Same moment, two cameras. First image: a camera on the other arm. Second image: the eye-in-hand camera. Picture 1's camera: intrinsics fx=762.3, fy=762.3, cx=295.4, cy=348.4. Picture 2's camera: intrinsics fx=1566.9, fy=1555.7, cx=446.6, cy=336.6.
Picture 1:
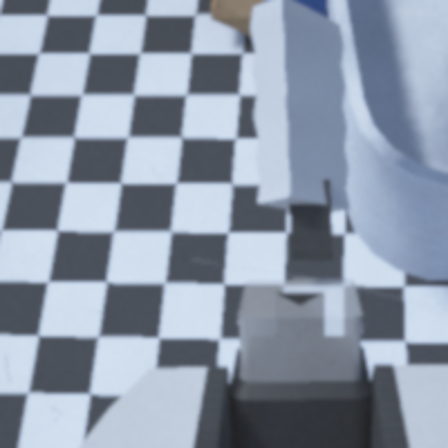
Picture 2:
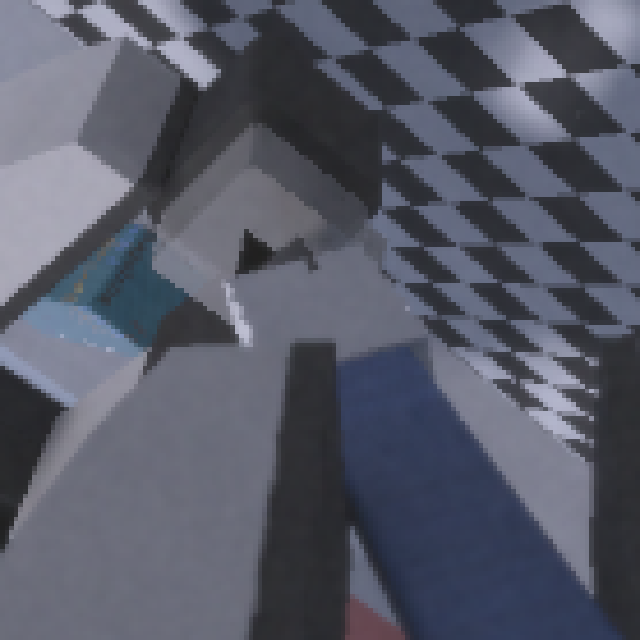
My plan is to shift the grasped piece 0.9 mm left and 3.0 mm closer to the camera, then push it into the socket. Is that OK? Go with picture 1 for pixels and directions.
No. Swing the grasped piece's back end 21° closer to the camera, pivoting on its tip. Turn it 38° counterclockwise, as seen from its back end. Then make that move, and slide it straight in.
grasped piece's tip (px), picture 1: (307, 262)
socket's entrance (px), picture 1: (299, 296)
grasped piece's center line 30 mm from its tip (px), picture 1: (297, 7)
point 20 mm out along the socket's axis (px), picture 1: (298, 117)
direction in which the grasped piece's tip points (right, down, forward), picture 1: [0.04, 1.00, 0.01]
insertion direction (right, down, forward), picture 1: [0.01, 0.93, 0.37]
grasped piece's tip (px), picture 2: (286, 266)
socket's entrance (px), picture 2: (257, 259)
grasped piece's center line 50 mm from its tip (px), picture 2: (434, 513)
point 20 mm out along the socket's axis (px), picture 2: (240, 400)
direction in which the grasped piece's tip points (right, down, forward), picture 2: [-0.26, -0.32, 0.91]
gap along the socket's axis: 3.4 mm
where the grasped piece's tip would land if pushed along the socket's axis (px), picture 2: (288, 244)
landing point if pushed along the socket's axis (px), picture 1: (307, 289)

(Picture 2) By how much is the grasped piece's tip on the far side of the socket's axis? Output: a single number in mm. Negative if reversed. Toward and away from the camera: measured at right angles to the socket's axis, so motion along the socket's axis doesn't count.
-1.9
